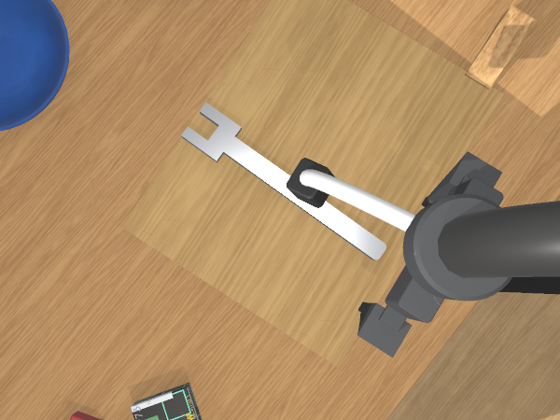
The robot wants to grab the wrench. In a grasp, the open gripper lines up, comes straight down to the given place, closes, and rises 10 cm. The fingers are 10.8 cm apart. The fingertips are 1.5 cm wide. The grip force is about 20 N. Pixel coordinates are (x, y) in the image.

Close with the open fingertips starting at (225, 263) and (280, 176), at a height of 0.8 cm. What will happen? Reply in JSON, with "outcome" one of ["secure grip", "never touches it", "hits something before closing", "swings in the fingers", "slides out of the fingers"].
{"outcome": "hits something before closing"}
